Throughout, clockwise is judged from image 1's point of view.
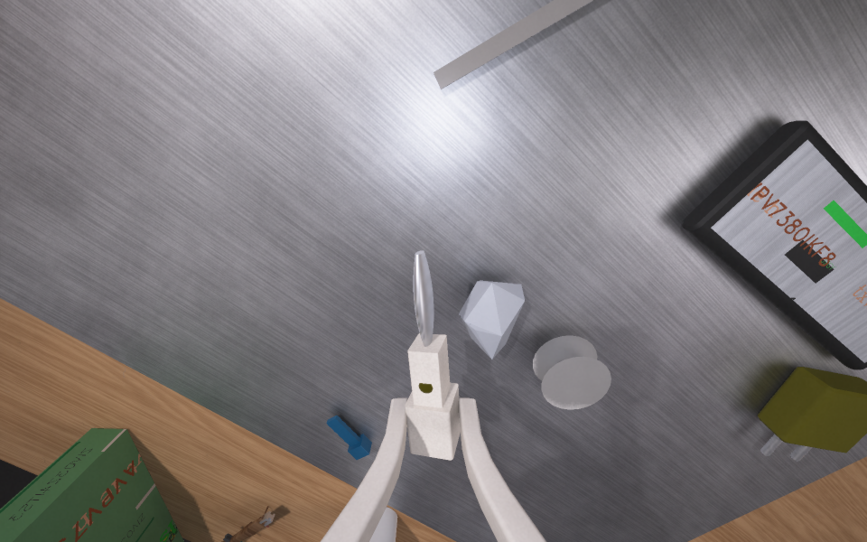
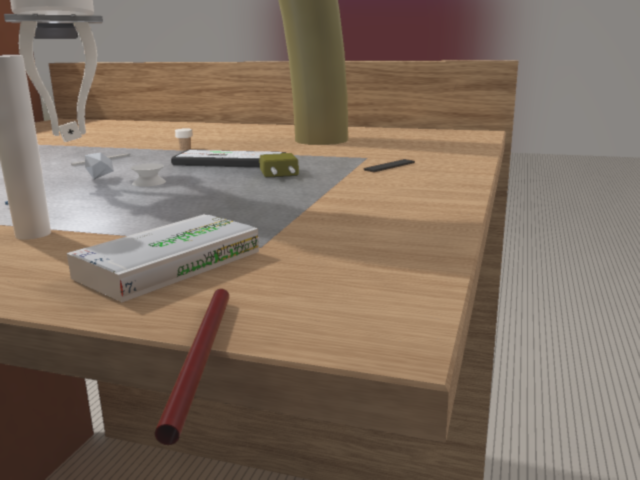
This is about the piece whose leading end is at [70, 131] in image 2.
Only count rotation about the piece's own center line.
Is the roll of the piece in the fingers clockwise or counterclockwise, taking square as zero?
clockwise
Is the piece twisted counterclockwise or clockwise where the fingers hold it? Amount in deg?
clockwise, 15 degrees
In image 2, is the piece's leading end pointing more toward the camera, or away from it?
toward
